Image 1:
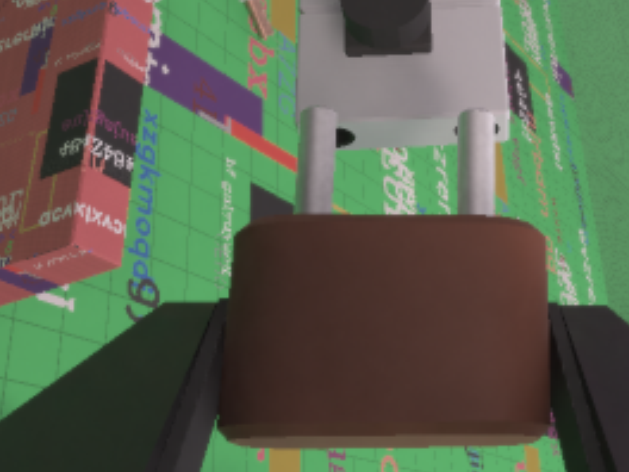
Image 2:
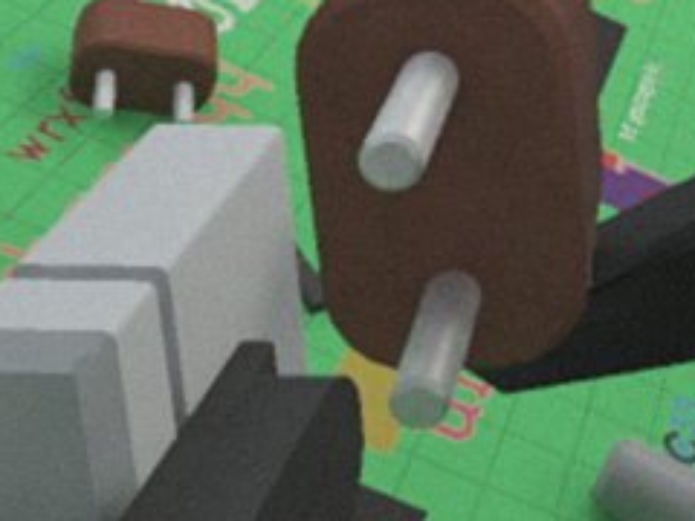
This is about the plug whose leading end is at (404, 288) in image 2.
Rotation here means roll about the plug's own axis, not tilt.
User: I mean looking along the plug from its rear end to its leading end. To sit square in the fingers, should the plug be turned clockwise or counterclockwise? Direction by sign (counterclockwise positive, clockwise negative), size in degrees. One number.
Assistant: -2.7
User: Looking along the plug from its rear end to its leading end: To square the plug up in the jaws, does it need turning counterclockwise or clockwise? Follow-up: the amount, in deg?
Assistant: Clockwise, 2.7°
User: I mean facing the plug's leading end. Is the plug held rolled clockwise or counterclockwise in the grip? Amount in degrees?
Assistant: Clockwise, 2.7°
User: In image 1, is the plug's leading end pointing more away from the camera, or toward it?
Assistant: Away
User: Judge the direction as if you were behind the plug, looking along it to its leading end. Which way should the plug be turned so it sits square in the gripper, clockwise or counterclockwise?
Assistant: Clockwise
